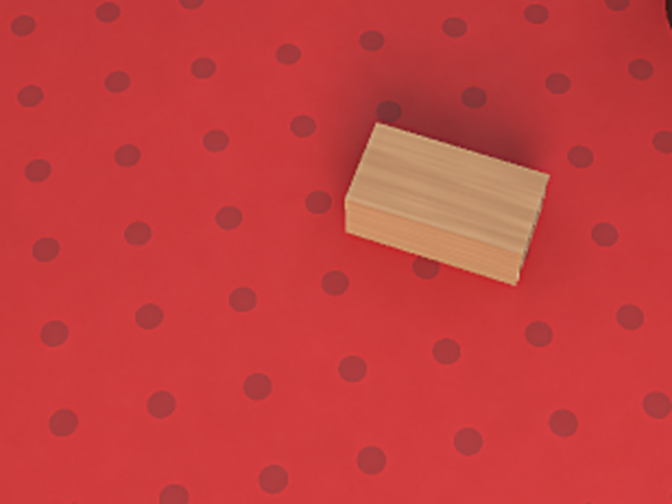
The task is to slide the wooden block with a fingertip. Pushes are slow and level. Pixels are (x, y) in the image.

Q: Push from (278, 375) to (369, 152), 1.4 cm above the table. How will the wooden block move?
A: It slides, and turns clockwise by about 45° (seen from above).
